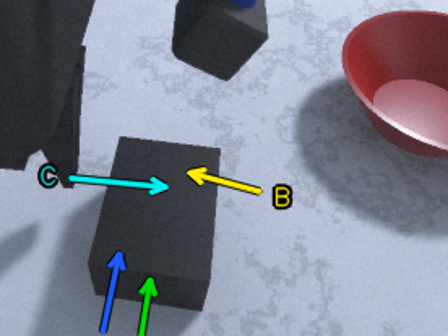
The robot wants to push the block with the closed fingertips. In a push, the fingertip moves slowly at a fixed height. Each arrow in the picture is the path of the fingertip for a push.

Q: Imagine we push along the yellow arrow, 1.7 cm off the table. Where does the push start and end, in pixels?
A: From (259, 191) to (190, 172)

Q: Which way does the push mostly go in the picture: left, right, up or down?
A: left

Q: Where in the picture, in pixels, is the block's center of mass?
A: (159, 220)

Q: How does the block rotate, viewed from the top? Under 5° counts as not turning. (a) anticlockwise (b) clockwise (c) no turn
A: a
